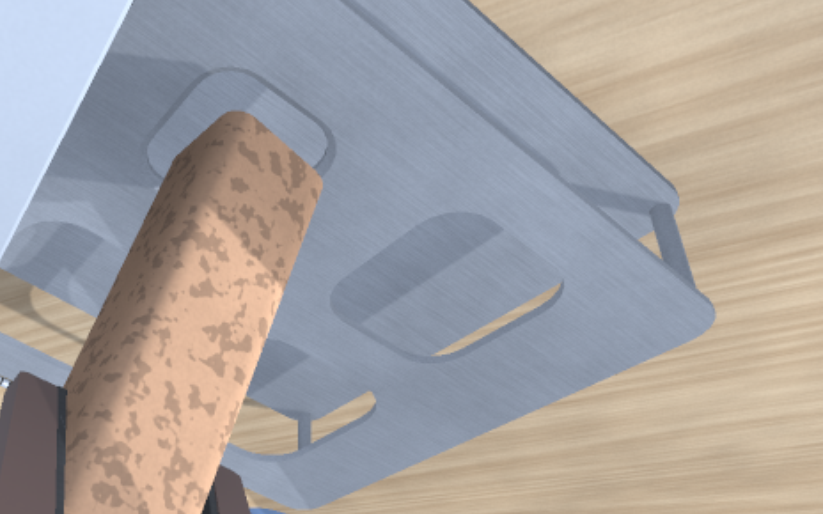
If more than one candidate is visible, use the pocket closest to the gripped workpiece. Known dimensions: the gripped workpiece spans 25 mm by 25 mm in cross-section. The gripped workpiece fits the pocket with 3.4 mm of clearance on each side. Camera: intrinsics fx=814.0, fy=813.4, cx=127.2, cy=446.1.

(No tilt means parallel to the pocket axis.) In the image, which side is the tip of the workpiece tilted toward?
Right
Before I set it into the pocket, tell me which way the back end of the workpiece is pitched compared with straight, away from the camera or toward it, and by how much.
Away from the camera by 5°
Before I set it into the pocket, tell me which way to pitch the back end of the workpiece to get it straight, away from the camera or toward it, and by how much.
Toward the camera by 5°
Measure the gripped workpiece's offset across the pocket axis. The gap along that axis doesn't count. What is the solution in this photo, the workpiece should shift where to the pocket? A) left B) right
A
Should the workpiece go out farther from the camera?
Yes
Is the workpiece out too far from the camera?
No
